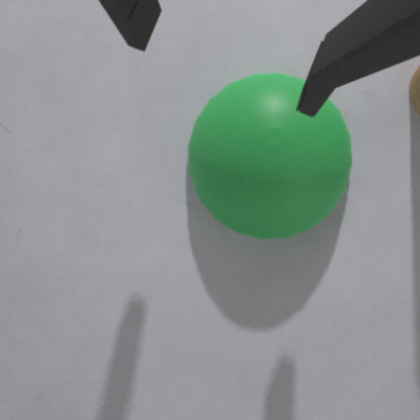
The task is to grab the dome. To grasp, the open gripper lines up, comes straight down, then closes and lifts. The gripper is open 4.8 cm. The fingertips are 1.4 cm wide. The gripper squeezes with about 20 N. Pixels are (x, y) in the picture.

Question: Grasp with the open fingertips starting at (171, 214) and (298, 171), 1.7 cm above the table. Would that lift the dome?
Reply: No
